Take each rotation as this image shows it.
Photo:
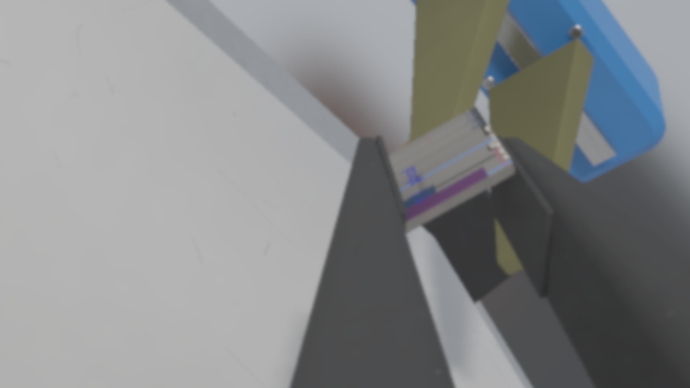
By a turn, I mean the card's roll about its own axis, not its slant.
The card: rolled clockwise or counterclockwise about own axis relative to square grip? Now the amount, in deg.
Counterclockwise, 31.6°
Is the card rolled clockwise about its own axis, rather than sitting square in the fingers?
No
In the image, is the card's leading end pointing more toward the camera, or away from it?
Away
